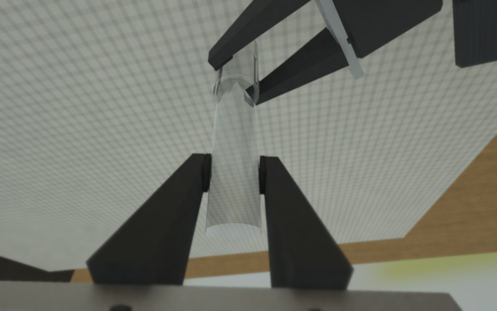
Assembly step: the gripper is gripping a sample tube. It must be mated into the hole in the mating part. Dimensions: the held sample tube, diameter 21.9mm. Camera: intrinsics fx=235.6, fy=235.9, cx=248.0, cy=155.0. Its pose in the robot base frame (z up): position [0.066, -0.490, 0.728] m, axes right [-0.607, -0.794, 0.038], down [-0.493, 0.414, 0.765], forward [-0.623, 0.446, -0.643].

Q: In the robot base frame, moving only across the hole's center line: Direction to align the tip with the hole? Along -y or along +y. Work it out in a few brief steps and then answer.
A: Move right ≈ 0.2 mm, along [-0.69, -0.73, 0.05]
Move farther from the camera ≈ 7.3 mm, along [-0.73, 0.68, -0.05]
y: 0.2 × -0.73 + 7.3 × 0.68 = 4.8 mm
=> +y
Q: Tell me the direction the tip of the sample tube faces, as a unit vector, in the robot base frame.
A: [0.07, -0.08, -0.99]
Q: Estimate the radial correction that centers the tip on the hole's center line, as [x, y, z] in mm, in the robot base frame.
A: [-5.4, 4.8, -0.3]
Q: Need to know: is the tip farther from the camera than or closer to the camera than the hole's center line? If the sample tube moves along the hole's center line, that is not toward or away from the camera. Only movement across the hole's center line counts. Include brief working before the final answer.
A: Tip at (236, 85), hole at (236, 94)
Gap along the axis ≈ 0.8 mm
Pushed straight in, it lands at (236, 84)
Its miss has a component of 10.0 px closer to the camera
Scale that way ≈ 1.37 px/mm
Offset = 10.0 / 1.37 = 7.3 mm
=> closer
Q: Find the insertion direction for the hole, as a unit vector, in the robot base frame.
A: [0.00, -0.07, -1.00]
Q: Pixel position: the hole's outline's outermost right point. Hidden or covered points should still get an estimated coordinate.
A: (255, 96)
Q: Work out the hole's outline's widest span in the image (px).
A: 39
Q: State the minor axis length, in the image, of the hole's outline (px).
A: 32
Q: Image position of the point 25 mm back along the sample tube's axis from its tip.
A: (235, 116)
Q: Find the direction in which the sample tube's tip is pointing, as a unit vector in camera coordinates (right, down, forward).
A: [-0.01, -0.83, 0.56]
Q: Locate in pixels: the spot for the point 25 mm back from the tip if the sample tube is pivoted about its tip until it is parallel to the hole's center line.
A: (234, 114)
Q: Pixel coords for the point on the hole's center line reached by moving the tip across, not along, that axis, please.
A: (236, 95)
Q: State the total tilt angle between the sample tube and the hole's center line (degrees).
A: 4
